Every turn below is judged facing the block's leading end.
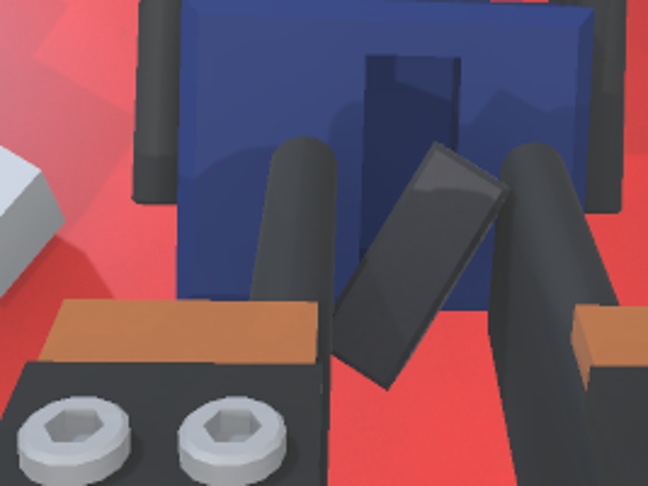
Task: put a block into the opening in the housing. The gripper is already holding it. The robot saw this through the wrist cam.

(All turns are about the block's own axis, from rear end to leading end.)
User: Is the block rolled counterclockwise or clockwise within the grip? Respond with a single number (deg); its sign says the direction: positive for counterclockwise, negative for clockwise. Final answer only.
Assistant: +30
